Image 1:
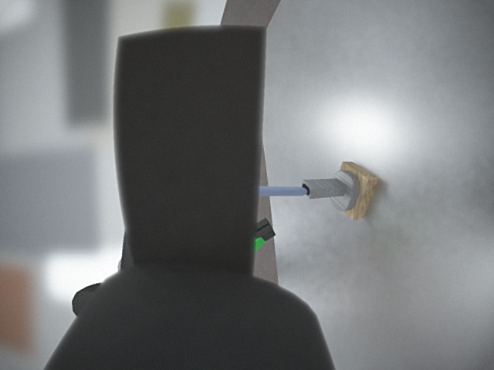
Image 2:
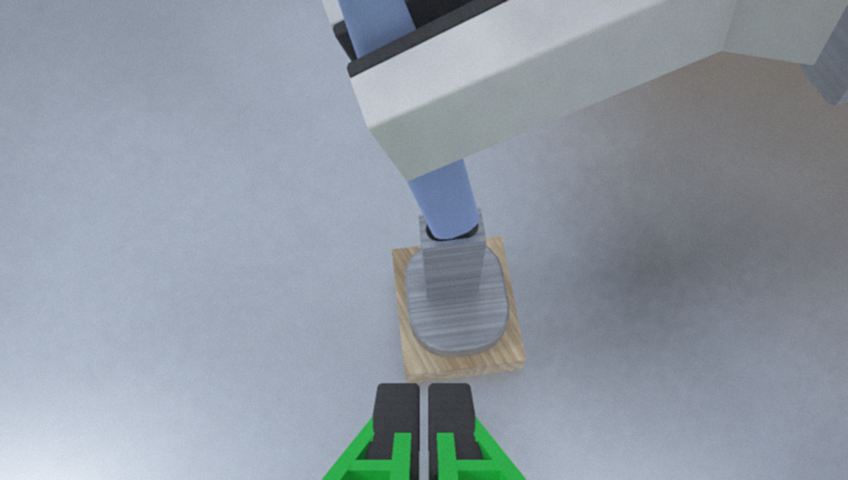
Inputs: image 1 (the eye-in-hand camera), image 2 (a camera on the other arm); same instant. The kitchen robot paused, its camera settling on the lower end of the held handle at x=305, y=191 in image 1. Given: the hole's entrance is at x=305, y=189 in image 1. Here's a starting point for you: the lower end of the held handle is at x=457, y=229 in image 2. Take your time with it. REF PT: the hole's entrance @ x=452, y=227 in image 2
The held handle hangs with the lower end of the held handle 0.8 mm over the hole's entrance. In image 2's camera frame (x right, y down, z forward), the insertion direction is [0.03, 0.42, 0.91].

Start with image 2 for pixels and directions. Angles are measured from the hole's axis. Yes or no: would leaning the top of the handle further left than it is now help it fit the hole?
no
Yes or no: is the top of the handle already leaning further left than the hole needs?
yes
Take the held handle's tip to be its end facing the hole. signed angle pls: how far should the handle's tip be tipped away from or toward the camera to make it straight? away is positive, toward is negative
-4°
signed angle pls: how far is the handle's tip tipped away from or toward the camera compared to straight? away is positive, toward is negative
+4°
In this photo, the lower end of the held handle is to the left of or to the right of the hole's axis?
Right
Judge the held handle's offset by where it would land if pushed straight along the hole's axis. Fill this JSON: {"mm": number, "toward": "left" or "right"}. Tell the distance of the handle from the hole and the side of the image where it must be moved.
{"mm": 1.3, "toward": "left"}
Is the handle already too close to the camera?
Yes
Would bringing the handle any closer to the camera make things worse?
Yes
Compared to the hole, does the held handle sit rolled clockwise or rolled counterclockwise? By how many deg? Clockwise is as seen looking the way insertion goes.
Counterclockwise, 12°
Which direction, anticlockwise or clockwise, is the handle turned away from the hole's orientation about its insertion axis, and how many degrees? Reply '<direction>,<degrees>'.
anticlockwise,12
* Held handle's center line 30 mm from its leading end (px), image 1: x=269, y=191
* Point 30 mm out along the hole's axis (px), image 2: x=453, y=161
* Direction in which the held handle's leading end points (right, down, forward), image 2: [0.20, 0.36, 0.91]
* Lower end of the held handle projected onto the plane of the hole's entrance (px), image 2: x=457, y=230
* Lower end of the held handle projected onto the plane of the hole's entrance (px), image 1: x=306, y=191
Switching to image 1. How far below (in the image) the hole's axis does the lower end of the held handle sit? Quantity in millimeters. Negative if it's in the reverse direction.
1.5
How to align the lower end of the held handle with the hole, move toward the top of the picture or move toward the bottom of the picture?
Up
